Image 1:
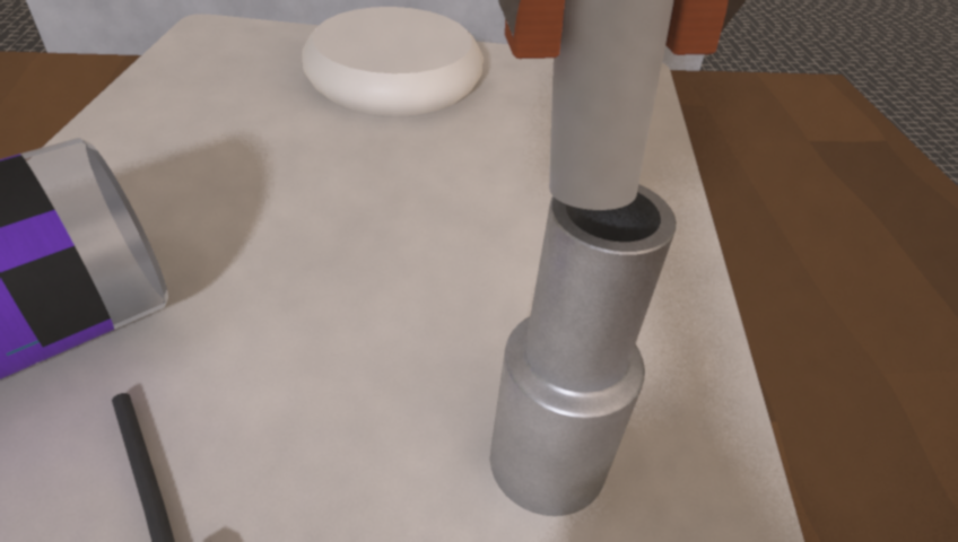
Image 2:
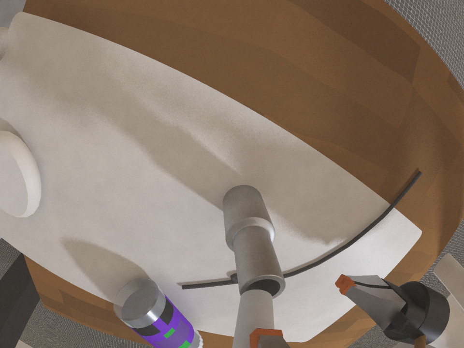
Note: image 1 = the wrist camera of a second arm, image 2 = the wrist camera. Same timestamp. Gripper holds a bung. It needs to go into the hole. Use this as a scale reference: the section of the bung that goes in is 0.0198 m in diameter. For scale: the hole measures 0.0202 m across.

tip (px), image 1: [592, 190]
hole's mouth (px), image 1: [613, 211]
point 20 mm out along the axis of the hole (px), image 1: [634, 127]
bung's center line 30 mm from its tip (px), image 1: [609, 41]
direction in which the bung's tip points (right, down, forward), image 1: [-0.01, 0.83, 0.55]
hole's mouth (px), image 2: [263, 290]
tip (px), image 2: [256, 298]
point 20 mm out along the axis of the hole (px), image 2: [269, 319]
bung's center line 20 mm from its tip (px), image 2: [254, 328]
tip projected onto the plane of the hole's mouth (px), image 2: [255, 294]
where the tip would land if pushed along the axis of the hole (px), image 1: [589, 203]
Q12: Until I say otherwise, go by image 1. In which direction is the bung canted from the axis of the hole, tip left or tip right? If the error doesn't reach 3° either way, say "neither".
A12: right
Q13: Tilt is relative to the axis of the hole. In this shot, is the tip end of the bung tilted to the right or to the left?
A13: It's tilted to the right.
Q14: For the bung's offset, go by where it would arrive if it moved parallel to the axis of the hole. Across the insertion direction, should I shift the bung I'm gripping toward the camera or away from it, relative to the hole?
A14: I should shift it toward the camera.
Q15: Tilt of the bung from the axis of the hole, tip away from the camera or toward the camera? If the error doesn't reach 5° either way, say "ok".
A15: toward
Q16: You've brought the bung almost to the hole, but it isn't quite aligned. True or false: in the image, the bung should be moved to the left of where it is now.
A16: False
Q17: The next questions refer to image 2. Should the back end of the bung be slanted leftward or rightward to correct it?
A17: It should be slanted rightward.
